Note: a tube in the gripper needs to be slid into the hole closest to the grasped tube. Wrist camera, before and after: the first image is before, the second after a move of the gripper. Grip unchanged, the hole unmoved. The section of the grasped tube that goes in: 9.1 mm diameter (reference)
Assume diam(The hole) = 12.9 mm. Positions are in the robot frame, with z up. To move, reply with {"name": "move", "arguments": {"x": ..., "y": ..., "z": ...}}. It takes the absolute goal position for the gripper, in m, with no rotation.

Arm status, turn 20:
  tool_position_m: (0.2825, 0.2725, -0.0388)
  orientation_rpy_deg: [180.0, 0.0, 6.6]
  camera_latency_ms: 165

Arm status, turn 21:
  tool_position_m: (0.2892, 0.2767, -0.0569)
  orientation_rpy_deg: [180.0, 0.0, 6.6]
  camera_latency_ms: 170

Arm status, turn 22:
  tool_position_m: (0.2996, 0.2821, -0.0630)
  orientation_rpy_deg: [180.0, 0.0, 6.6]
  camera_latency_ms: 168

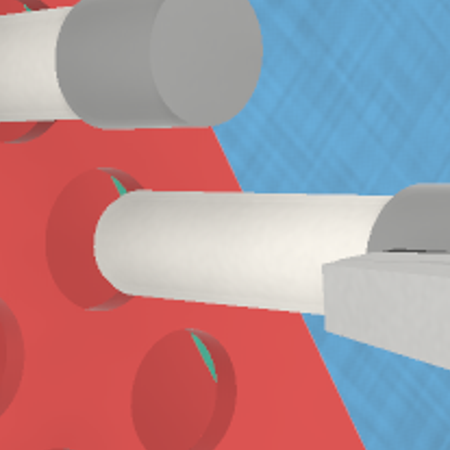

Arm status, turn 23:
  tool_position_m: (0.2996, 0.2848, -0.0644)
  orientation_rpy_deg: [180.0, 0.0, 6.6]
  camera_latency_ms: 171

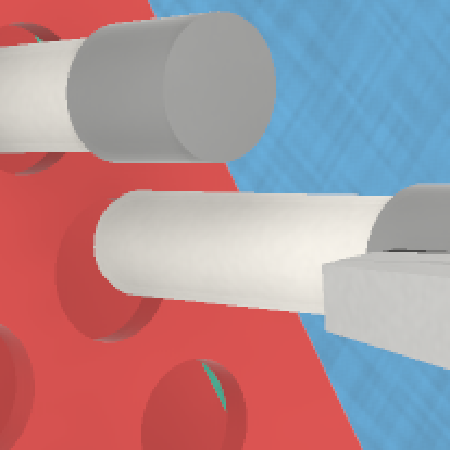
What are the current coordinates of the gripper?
(0.2996, 0.2848, -0.0644)
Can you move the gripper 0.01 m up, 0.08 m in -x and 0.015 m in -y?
{"name": "move", "arguments": {"x": 0.2196, "y": 0.2698, "z": -0.0544}}
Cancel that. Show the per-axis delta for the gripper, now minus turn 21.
(0.0104, 0.0081, -0.0075)
